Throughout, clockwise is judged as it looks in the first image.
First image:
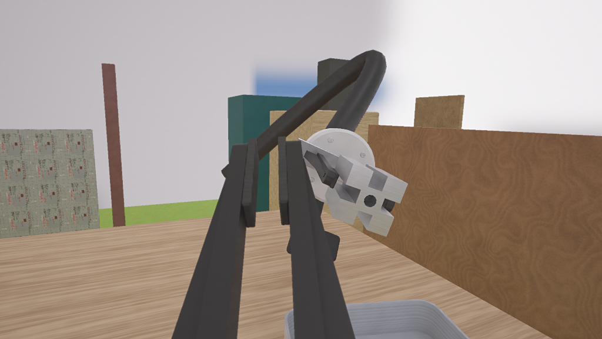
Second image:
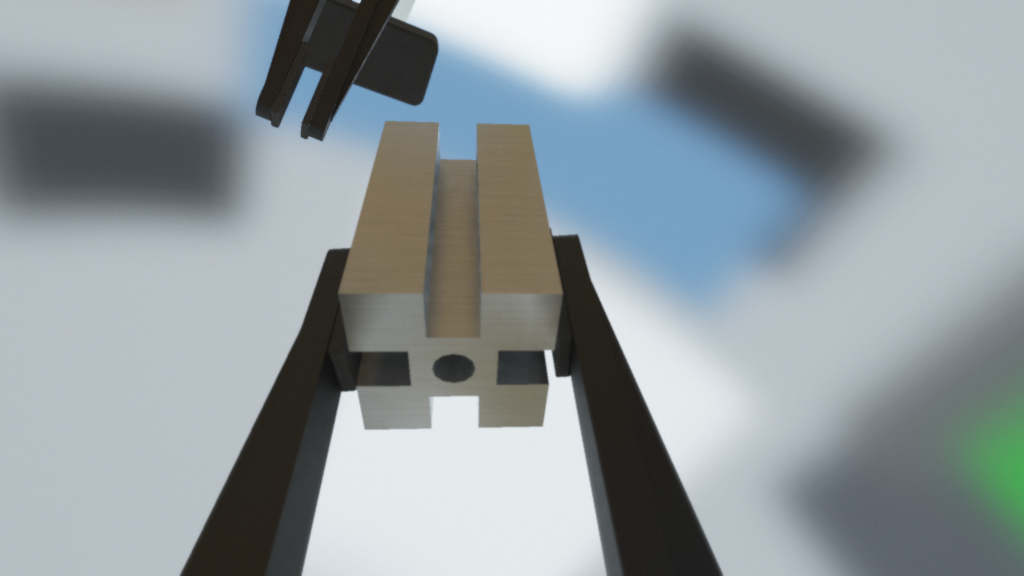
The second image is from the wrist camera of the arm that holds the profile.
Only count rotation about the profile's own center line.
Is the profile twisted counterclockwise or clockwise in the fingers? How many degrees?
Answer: Counterclockwise, 5°
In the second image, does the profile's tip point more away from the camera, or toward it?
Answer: Away
